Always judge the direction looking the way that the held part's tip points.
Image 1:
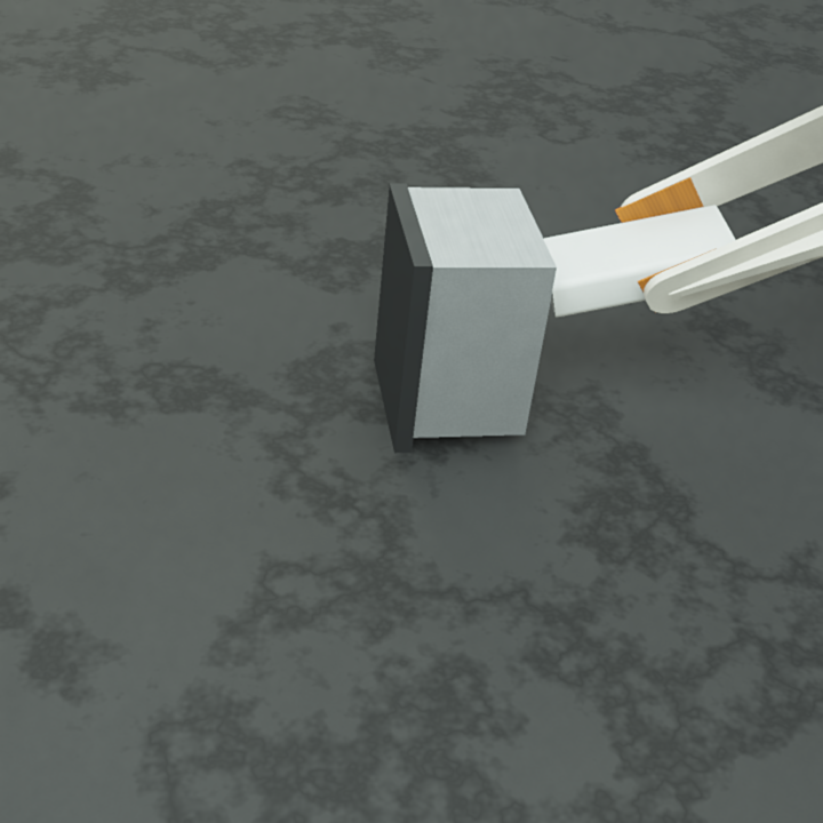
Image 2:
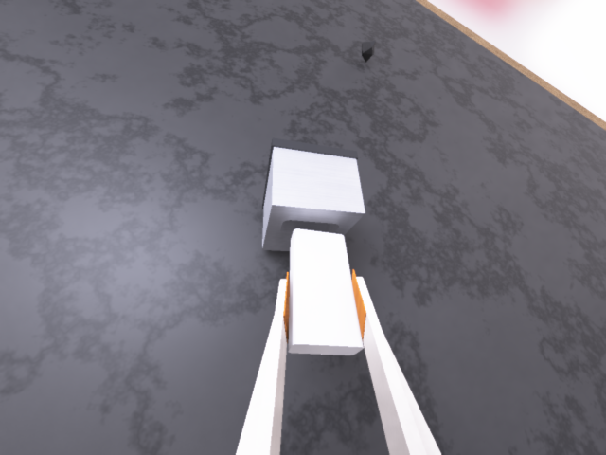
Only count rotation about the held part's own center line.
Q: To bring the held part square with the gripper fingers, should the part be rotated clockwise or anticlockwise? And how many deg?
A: 15° anticlockwise
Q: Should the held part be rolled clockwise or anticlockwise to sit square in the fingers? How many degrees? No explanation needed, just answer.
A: 15° anticlockwise
